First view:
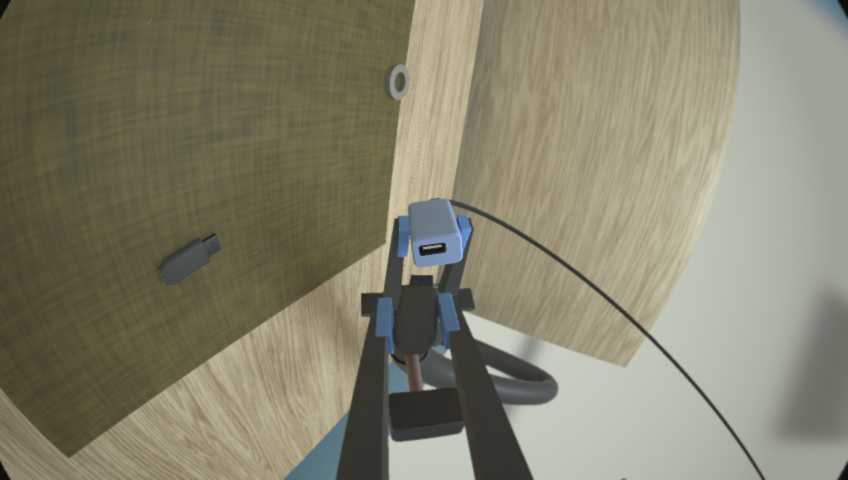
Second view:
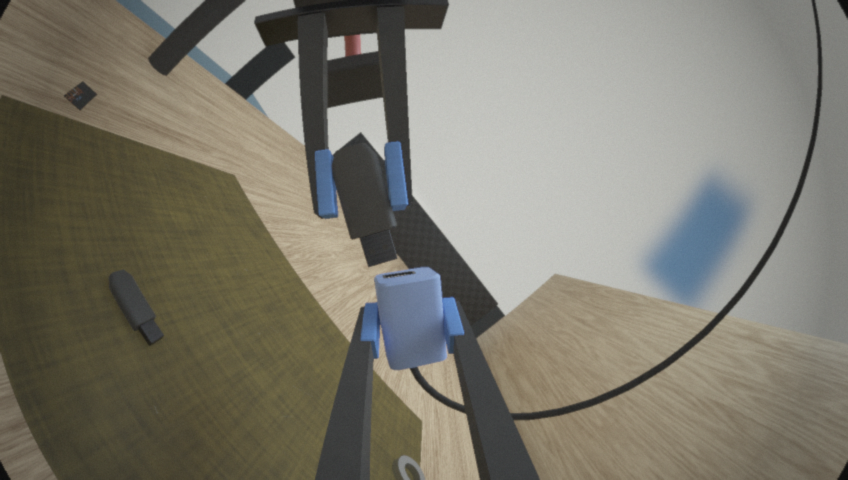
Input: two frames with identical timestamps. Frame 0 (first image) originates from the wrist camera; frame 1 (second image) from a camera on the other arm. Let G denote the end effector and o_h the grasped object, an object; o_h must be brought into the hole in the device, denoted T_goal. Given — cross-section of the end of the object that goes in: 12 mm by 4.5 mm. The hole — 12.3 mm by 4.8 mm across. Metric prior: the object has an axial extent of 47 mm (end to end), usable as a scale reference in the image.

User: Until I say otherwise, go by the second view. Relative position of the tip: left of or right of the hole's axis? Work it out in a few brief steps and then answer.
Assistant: Tip at [382, 262], hole at [399, 274]
Gap along the axis ≈ 8.6 mm
Pushed straight in, it lands at [385, 283]
Its miss has a component of 14.5 px left
Scale that way ≈ 2.39 px/mm
Offset = 14.5 / 2.39 = 6.1 mm
Final answer: Left
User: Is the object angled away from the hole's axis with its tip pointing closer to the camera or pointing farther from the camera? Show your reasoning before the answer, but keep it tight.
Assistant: If it were straight, the object would be seen about 79° from end-on
It's seen about 83° from end-on
Its tail end leans 83 - 79 = 4° farther from the camera, so its tip points closer to the camera
Final answer: Closer
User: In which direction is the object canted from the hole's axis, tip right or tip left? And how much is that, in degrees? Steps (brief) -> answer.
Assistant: Tip at [382, 262]
30 mm back along its center line: [361, 189]
If it were straight, that would be at [374, 186]
The difference has a component of 13.1 px left
At about 2.57 px/mm, that's 13.1 / 2.57 = 5.1 mm
Its tail end leans asin(5.1 / 30) = 10° that way, so its tip points right
Final answer: 10° right
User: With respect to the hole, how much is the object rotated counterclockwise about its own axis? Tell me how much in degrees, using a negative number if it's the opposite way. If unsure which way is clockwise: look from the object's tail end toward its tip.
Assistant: -4
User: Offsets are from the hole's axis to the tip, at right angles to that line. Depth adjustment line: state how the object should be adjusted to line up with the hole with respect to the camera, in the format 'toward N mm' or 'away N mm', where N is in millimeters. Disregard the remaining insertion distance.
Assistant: away 12.2 mm
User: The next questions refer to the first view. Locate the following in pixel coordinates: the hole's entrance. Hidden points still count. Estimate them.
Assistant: [432, 249]
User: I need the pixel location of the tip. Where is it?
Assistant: [422, 278]
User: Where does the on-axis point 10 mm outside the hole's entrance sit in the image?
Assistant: [434, 261]
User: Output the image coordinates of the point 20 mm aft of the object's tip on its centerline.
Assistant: [418, 304]
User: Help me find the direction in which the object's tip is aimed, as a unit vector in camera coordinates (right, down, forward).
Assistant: [0.08, -0.52, 0.85]
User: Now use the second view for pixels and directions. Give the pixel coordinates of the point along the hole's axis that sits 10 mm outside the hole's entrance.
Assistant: [396, 252]
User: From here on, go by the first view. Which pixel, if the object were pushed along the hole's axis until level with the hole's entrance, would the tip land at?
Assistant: [421, 267]
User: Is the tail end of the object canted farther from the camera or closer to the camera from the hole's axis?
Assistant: Closer
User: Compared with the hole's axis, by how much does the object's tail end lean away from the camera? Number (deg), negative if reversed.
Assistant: -5
